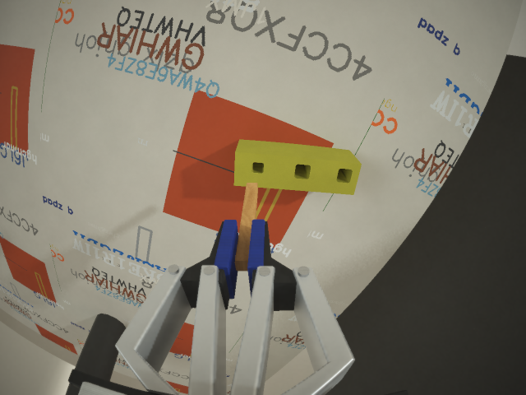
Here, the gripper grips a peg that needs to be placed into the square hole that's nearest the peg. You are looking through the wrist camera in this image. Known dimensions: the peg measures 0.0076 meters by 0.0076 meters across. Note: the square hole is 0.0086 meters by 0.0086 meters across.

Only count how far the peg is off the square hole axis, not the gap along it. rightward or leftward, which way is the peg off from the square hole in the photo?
leftward
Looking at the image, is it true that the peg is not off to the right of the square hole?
Yes
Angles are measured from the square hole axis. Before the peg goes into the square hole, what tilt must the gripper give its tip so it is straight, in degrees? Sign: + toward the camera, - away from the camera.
-5.9°
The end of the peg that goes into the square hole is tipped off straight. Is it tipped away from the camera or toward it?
toward
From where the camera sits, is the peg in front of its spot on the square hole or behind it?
behind
